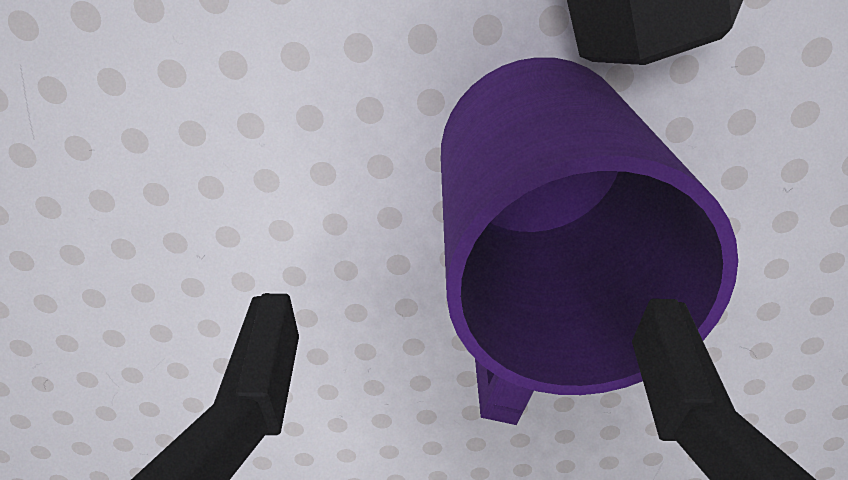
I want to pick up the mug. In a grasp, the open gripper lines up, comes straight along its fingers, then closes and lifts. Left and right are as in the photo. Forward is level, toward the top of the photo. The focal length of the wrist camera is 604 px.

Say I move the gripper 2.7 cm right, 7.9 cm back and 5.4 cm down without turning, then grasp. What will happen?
The fingers miss it, and close on air.

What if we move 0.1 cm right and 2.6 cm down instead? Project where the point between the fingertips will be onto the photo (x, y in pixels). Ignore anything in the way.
(466, 257)

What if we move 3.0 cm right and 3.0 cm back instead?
(582, 413)

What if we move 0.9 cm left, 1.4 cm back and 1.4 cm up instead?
(428, 409)

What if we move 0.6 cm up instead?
(468, 336)

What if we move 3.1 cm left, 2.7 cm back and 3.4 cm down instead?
(352, 320)

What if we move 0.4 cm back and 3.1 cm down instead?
(462, 261)

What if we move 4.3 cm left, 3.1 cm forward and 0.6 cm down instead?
(264, 180)

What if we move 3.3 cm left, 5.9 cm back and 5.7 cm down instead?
(361, 350)
